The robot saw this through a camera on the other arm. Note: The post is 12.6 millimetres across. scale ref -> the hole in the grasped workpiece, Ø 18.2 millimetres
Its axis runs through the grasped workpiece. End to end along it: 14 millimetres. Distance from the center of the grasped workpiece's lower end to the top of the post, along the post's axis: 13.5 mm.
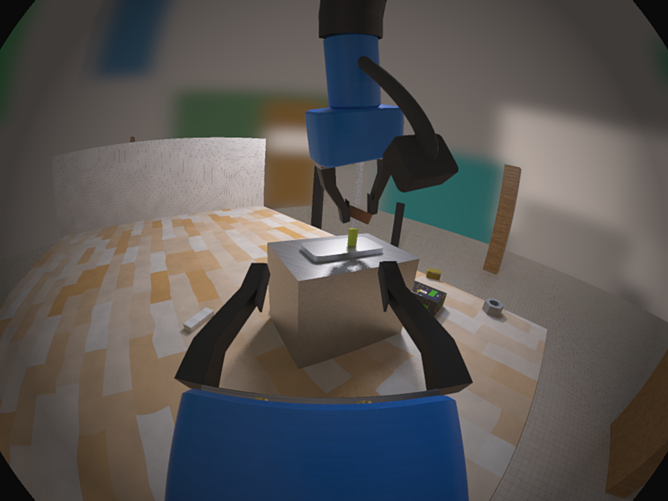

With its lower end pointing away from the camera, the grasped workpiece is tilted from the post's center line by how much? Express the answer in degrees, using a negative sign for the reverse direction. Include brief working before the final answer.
If it were straight, the grasped workpiece would be seen about 77° from end-on
It's seen about 89° from end-on
Its top leans 89 - 77 = 12° away from the camera, so its lower end points toward the camera
Answer: -12
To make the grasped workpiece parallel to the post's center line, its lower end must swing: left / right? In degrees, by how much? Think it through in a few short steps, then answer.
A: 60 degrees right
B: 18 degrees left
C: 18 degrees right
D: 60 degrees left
Lower end at (357, 219)
10 mm back along its center line: (360, 212)
If it were straight, that would be at (357, 212)
The difference has a component of 2.4 px right
At about 0.78 px/mm, that's 2.4 / 0.78 = 3.1 mm
Its top leans asin(3.1 / 10) = 18° that way, so its lower end points left
Answer: C
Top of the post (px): (353, 229)
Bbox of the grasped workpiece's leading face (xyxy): [345, 214, 368, 224]
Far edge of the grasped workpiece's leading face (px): (356, 219)
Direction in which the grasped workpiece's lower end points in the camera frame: [-0.40, 0.90, 0.18]
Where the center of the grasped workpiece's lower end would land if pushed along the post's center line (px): (355, 229)
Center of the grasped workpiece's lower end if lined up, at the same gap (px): (354, 219)
